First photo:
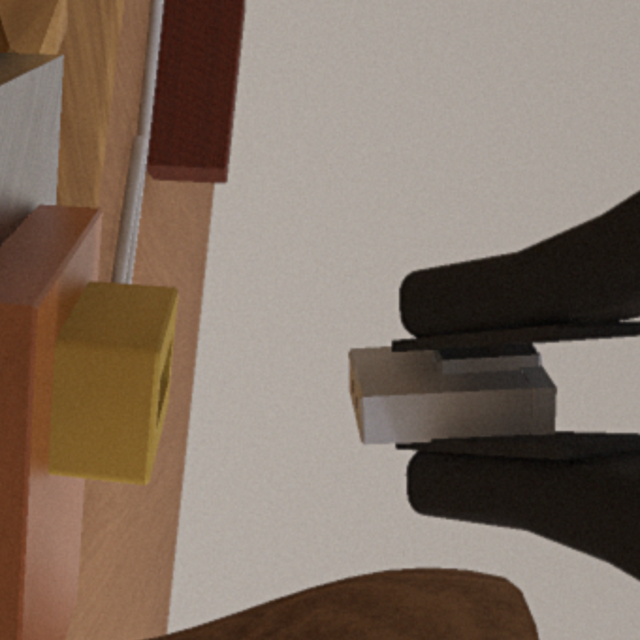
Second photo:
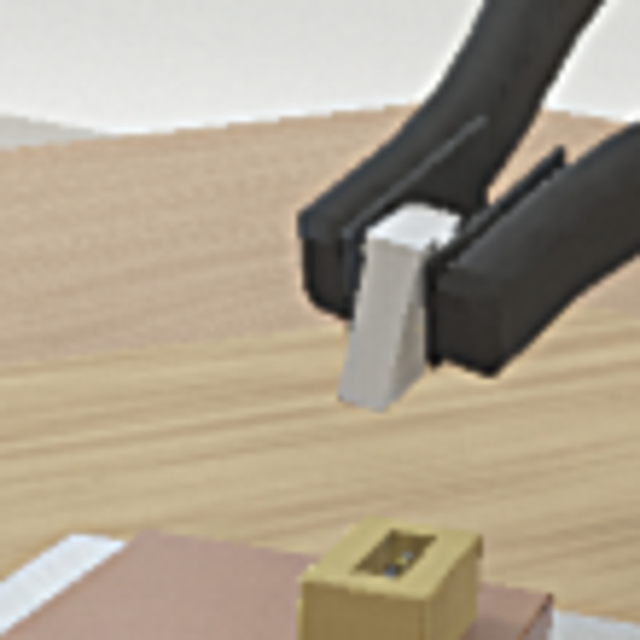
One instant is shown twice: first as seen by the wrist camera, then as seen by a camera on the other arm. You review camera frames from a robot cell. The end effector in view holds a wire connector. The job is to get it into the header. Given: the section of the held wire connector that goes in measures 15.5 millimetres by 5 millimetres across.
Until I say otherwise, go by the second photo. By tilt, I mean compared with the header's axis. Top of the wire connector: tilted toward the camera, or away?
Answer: Toward
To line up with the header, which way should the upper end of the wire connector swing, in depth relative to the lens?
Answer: Away from the lens
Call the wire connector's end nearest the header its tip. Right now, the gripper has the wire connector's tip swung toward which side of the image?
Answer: Left
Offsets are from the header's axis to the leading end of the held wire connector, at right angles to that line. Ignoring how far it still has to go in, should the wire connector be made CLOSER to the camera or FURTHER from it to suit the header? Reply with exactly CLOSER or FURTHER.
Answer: FURTHER
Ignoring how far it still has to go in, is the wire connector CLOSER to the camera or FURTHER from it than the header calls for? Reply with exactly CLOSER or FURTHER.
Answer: CLOSER
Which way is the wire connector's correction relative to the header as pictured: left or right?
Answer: Right
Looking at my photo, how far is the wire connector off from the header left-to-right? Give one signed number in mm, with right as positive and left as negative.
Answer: -2.8 mm
